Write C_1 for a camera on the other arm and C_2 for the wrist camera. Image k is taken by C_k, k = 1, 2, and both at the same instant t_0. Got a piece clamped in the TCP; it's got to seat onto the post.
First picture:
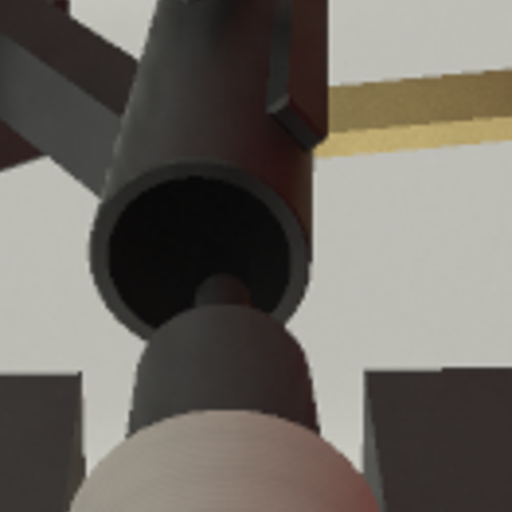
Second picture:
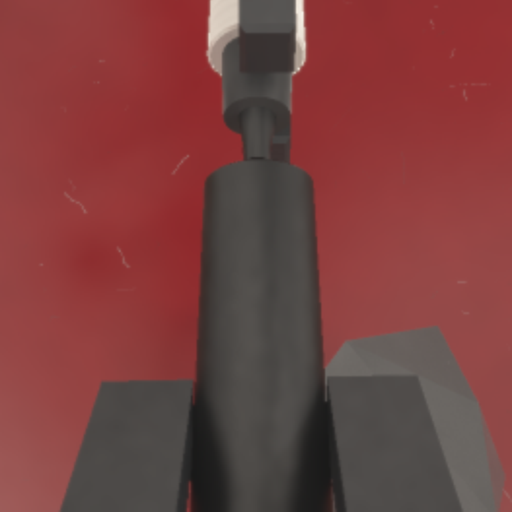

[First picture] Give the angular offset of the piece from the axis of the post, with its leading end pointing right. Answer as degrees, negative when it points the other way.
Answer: -4
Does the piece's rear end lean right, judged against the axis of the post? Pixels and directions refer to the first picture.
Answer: Yes
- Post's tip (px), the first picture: (222, 298)
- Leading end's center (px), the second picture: (258, 185)
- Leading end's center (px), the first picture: (199, 260)
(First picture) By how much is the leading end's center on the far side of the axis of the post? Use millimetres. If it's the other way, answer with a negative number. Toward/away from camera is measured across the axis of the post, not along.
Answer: 0.3
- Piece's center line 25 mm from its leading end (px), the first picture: (221, 115)
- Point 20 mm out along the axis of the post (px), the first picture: (221, 166)
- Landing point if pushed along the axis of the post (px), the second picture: (258, 157)
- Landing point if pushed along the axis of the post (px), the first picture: (198, 301)
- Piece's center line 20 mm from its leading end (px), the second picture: (259, 305)
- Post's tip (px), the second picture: (257, 163)
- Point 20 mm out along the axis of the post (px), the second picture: (257, 271)
